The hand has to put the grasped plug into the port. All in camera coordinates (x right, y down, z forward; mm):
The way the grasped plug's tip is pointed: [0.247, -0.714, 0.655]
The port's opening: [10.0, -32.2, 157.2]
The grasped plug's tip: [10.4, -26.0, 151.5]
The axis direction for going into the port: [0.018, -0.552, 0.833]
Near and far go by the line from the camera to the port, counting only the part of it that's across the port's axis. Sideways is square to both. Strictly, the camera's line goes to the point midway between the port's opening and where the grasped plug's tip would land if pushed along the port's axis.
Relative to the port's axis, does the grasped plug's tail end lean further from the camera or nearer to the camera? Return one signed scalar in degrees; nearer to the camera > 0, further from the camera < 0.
-12
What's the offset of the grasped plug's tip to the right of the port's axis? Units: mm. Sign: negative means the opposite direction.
0
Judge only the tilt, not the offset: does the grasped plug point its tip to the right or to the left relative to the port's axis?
right
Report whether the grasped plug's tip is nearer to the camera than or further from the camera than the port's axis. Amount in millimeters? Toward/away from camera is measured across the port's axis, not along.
2 mm further
